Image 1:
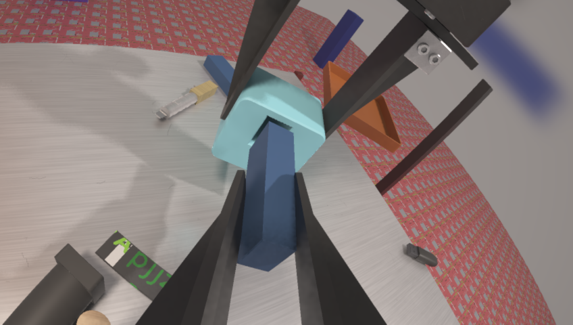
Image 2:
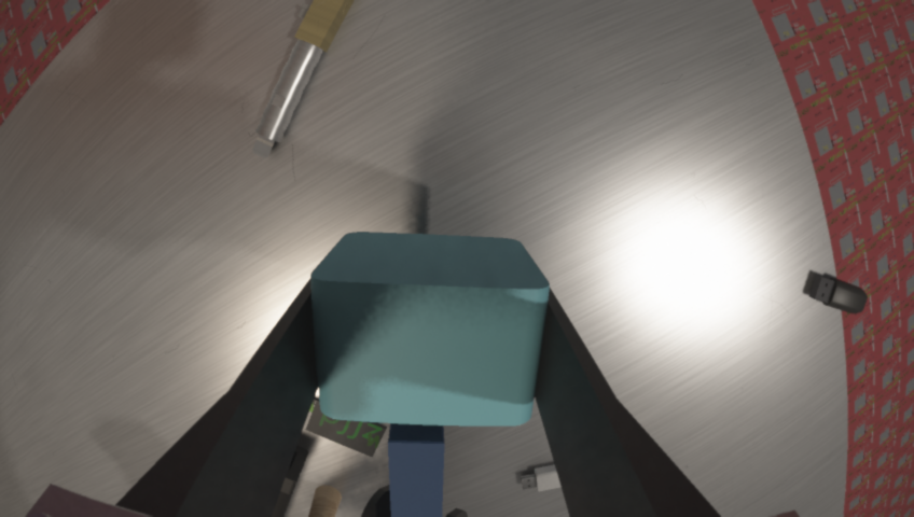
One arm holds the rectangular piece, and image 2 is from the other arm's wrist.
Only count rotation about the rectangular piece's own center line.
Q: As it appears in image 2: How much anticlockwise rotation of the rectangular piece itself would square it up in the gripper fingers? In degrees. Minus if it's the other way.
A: -27.8
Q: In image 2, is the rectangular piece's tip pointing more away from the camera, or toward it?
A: Toward
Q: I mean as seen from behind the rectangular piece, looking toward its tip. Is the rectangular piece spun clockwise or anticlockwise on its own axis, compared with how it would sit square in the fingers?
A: Clockwise
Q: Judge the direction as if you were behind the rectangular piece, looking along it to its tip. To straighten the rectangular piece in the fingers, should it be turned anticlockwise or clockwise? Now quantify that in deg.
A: Anticlockwise, 27.8°
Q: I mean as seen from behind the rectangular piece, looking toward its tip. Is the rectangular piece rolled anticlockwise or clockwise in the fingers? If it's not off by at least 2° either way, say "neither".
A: Clockwise
